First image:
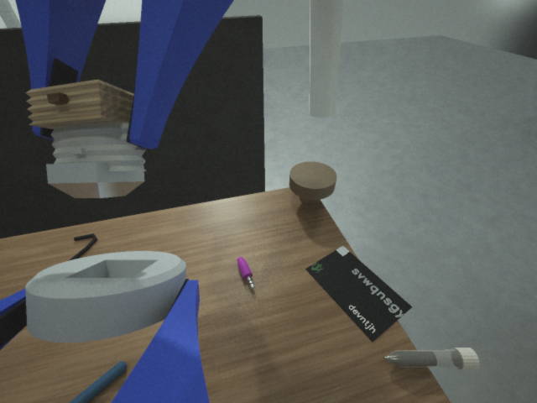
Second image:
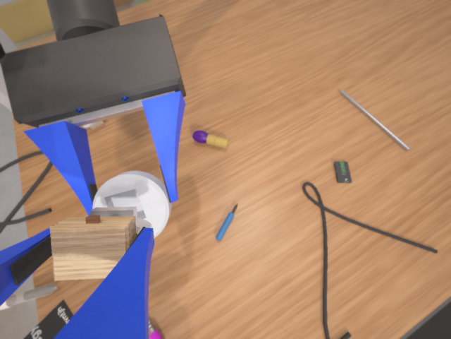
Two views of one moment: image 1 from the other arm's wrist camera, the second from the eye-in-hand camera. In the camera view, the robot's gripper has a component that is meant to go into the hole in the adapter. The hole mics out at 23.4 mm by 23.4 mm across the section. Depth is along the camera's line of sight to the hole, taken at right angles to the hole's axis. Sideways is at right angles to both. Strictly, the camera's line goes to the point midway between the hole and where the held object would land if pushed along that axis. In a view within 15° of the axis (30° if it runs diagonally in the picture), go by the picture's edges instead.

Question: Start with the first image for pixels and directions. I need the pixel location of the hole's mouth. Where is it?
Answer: (116, 267)
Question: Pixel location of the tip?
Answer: (101, 197)
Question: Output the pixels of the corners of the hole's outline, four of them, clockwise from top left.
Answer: (64, 277), (105, 260), (158, 260), (131, 277)
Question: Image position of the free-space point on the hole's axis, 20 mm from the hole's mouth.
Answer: (115, 217)
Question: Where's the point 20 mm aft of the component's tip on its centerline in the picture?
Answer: (97, 145)
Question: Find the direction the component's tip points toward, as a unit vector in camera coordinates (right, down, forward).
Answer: [0.02, 1.00, 0.09]
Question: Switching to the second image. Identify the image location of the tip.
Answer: (120, 222)
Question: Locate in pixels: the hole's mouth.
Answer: (125, 207)
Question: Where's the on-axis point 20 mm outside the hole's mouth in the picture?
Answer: (115, 218)
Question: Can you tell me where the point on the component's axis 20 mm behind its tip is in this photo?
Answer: (107, 235)
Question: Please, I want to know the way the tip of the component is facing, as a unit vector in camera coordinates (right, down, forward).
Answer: [-0.10, -0.12, 0.99]
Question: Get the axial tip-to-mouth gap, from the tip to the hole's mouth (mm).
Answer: 27.8
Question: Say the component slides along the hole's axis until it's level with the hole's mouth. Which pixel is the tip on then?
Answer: (134, 207)
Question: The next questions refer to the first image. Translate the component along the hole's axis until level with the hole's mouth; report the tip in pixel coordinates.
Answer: (103, 267)
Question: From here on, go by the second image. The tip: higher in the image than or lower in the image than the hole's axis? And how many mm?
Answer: 0.4 mm higher
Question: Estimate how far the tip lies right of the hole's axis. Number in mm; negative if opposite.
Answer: 6.2
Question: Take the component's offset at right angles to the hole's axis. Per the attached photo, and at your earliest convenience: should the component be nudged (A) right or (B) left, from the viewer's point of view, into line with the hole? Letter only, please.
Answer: B
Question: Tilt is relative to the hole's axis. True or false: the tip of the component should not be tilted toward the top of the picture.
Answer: False
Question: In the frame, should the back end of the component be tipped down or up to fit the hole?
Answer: down
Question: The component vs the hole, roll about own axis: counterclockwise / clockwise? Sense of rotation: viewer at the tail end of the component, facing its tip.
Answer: Clockwise
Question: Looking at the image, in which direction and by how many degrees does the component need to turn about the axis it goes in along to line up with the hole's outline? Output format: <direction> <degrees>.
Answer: counterclockwise 15.6
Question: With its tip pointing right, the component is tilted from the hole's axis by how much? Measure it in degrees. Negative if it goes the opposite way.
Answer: -0.6
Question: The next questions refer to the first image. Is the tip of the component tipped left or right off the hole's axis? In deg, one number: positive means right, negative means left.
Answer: 2.2
